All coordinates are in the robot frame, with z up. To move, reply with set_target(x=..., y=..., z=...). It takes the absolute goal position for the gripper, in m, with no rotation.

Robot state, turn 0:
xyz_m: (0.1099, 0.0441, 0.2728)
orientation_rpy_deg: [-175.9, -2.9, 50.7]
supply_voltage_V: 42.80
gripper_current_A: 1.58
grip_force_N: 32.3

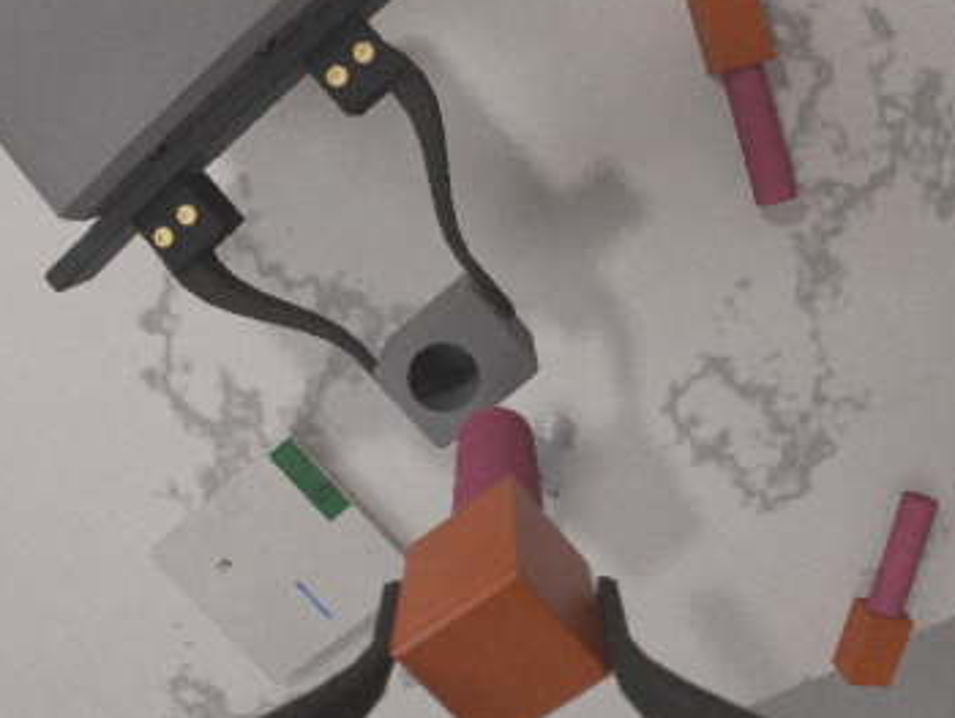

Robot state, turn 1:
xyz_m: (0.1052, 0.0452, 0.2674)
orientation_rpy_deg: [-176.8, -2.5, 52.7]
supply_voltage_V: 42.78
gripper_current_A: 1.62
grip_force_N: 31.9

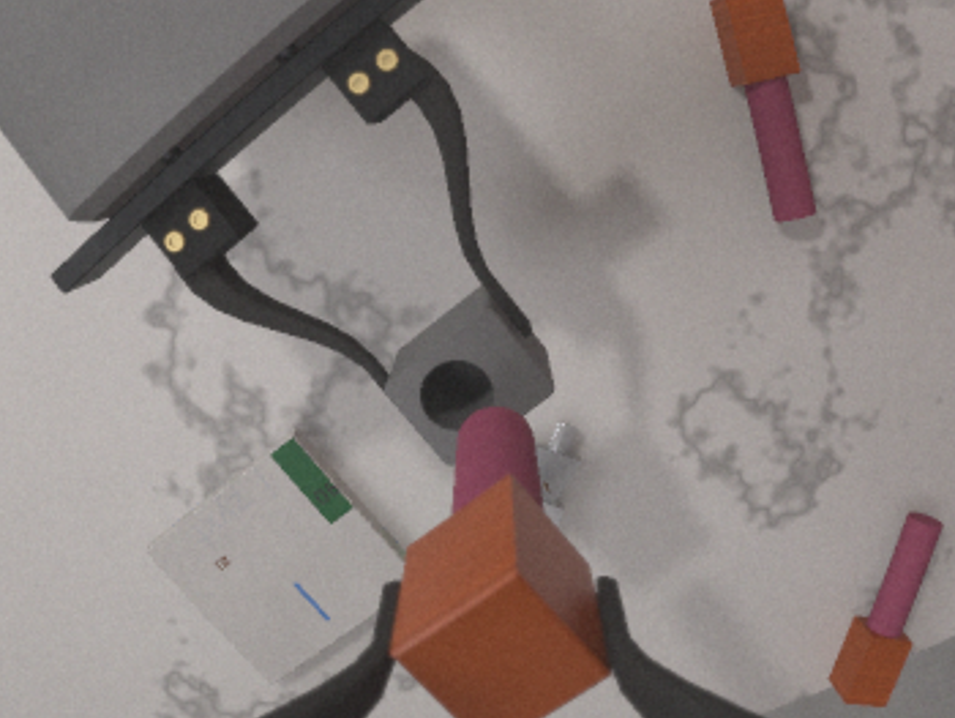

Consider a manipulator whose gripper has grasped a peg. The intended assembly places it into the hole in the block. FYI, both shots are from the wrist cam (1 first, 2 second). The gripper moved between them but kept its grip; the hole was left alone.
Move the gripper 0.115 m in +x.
set_target(x=0.2202, y=0.0452, z=0.2674)
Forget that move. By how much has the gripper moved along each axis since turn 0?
(-0.0047, 0.0011, -0.0054)
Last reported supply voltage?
42.78 V
